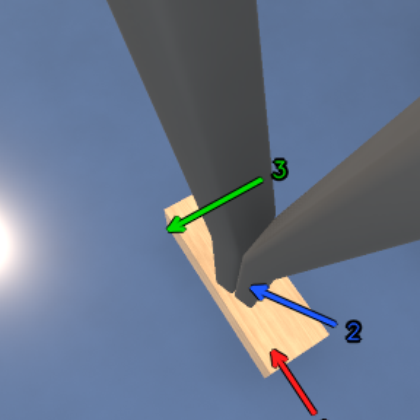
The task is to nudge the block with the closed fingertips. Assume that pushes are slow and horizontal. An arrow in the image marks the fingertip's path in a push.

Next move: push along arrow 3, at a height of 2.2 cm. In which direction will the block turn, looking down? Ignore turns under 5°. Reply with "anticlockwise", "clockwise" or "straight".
anticlockwise
